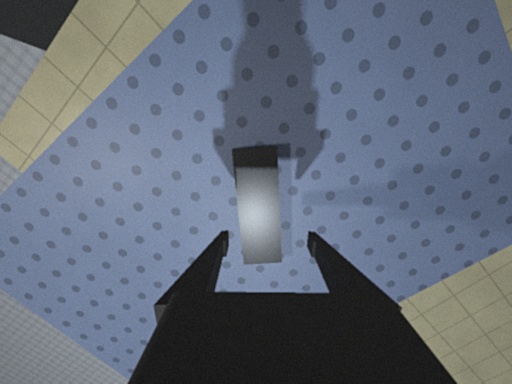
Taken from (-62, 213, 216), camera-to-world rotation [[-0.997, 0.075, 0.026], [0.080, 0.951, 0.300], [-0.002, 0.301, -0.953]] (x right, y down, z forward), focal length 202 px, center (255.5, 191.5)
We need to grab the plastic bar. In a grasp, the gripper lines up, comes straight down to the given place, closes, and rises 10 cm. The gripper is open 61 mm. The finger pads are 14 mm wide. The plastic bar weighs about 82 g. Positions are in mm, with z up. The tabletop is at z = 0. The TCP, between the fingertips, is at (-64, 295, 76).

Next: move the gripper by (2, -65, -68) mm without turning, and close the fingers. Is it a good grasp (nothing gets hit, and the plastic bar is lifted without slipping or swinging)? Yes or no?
Yes
